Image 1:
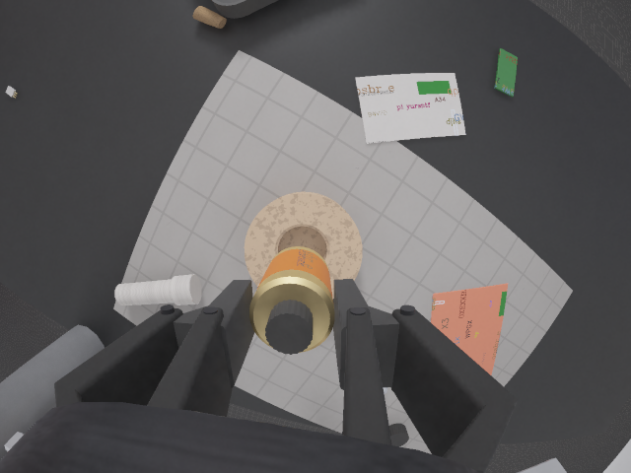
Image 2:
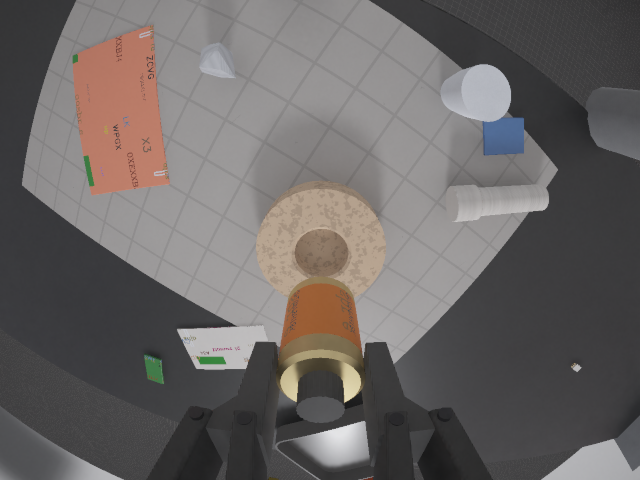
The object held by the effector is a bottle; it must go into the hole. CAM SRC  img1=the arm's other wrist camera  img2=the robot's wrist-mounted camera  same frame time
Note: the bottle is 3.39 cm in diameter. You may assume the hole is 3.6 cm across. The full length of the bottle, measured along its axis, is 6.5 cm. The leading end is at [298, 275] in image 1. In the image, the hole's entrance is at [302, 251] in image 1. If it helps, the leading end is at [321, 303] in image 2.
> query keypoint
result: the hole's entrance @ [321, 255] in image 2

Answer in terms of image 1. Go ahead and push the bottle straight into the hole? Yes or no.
Yes. It's lined up and straight, so slide it straight in.
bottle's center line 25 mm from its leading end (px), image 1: [295, 292]
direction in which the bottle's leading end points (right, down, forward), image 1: [0.00, -0.20, 0.98]
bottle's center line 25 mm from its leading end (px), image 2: [320, 335]
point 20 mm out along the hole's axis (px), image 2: [321, 270]
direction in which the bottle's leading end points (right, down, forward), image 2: [0.01, -0.41, 0.91]
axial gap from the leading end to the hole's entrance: 54.4 mm
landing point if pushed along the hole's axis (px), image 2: [321, 255]
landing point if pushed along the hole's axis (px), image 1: [302, 251]
